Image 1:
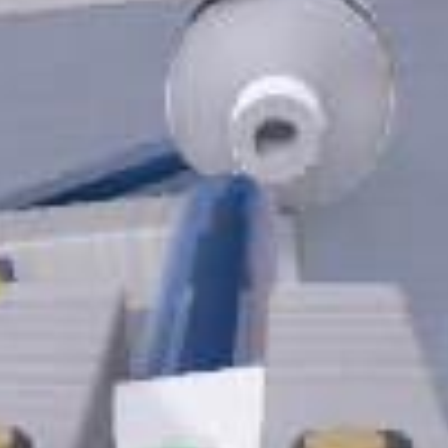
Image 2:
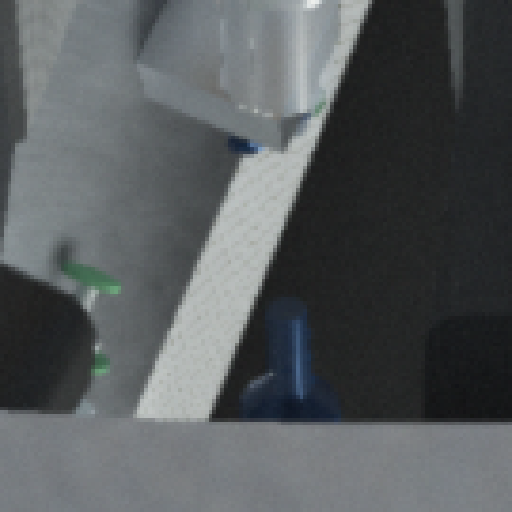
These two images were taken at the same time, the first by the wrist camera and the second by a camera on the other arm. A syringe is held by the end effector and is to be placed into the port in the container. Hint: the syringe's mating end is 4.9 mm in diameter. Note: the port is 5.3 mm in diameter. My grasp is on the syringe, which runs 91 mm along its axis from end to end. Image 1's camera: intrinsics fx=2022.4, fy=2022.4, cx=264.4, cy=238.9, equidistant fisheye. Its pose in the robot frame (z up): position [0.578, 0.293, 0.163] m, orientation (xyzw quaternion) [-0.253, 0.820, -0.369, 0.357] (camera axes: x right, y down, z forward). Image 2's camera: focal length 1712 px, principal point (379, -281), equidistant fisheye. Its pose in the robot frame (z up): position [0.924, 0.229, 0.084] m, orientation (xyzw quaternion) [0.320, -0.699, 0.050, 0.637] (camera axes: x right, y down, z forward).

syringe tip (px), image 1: (232, 190)
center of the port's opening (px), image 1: (276, 139)
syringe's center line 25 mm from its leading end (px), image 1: (222, 256)
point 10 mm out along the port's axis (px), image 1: (274, 159)
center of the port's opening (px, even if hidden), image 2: (278, 87)
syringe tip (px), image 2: (287, 308)
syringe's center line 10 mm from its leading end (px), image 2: (289, 379)
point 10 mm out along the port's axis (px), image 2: (280, 170)
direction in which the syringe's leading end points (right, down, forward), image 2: [0.01, -0.94, -0.33]
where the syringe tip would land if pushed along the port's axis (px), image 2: (282, 110)
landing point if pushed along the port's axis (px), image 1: (240, 138)
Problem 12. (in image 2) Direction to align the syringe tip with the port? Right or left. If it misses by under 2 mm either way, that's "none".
none
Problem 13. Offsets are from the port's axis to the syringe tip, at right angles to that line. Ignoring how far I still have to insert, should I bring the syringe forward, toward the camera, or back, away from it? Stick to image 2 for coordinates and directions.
I should bring it back.
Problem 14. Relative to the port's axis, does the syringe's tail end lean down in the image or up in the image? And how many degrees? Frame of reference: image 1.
0.0°
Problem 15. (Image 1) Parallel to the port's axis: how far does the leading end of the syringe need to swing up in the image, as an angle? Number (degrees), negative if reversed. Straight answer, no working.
0.0
